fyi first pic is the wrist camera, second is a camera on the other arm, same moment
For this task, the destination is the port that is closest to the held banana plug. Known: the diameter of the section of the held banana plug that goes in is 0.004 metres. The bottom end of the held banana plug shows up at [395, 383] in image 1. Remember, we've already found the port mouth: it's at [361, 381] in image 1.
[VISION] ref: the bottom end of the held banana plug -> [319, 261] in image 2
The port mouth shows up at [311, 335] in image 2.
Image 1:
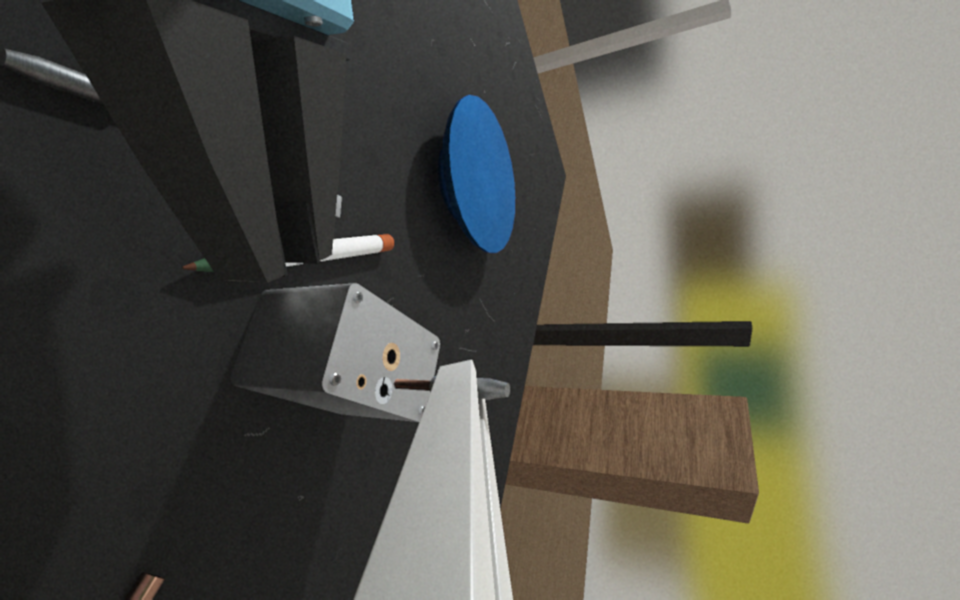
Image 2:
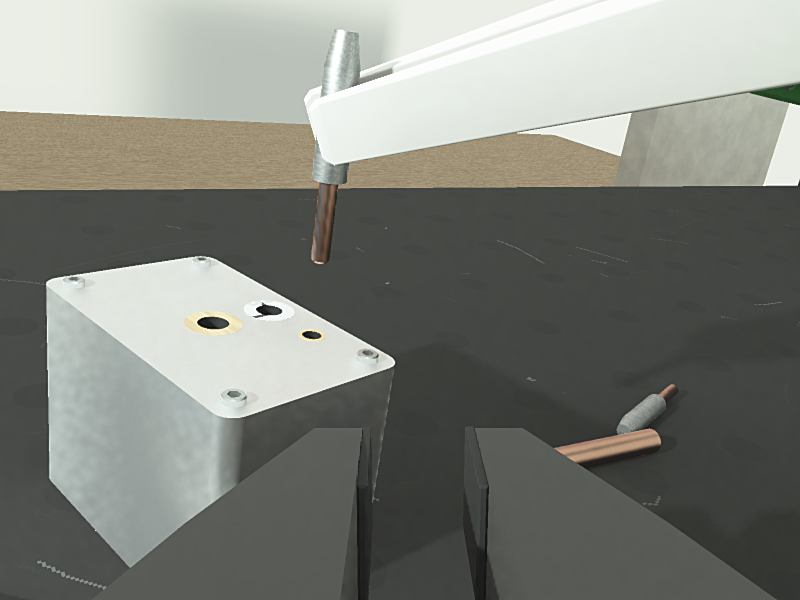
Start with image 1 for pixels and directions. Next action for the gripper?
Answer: It's lined up and straight, so guide it straight in.
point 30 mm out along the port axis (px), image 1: [422, 385]
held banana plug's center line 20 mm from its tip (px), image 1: [439, 386]
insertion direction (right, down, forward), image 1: [-0.90, 0.04, 0.44]
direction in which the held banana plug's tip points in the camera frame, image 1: [-0.90, 0.04, 0.44]
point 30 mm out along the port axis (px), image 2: [326, 205]
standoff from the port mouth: 17 mm
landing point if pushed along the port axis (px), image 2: [311, 335]
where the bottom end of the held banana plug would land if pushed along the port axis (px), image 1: [361, 381]
